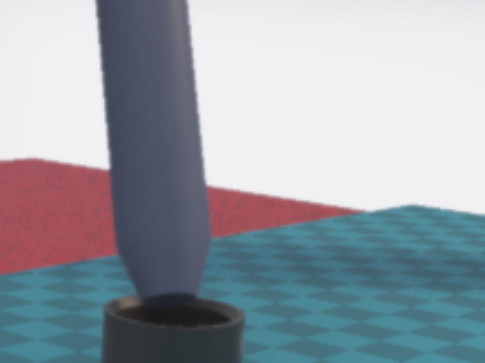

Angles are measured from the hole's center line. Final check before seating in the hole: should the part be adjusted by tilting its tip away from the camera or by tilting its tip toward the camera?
It should be adjusted by tilting its tip 27° away from the camera.
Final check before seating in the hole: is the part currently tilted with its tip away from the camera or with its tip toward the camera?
It is tilted with its tip 27° toward the camera.
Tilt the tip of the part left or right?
Left
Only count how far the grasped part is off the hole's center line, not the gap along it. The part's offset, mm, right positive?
-1.5 mm
